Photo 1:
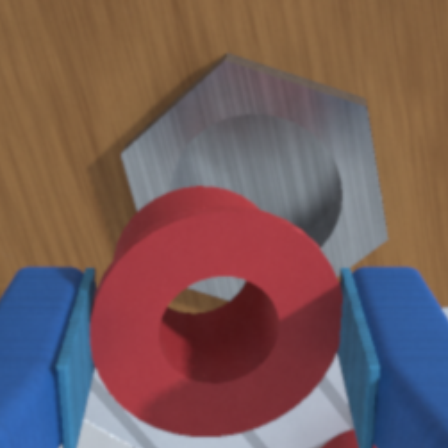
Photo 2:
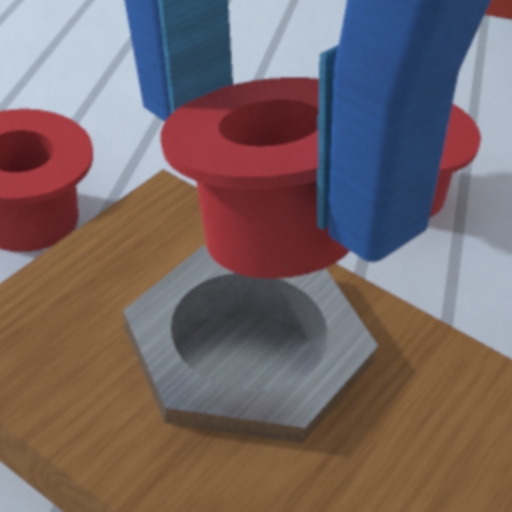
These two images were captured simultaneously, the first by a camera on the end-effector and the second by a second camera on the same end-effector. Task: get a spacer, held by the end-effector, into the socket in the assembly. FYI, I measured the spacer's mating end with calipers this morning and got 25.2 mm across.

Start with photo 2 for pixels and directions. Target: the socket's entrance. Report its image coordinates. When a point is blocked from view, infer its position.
[249, 328]
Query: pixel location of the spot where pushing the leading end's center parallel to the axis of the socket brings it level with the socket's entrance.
[266, 356]
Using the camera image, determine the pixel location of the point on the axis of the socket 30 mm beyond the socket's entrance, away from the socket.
[262, 210]
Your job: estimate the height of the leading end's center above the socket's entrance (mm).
31.1 mm
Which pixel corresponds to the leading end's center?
[282, 234]
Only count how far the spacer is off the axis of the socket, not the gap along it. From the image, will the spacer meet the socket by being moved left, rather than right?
Yes
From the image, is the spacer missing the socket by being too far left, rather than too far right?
No
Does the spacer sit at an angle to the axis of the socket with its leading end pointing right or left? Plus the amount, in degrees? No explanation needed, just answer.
Right, 11 degrees
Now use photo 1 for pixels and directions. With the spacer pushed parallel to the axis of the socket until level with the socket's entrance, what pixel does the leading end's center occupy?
[214, 184]
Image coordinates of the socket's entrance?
[256, 197]
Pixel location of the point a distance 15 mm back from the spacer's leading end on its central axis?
[213, 312]
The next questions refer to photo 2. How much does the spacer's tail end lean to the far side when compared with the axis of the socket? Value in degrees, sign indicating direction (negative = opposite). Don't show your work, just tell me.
9
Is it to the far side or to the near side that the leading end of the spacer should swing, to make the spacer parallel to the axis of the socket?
Far side
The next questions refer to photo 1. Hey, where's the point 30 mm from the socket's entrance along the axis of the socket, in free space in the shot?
[246, 276]
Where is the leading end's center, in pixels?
[197, 265]
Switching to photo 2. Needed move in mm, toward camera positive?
-6.6 mm
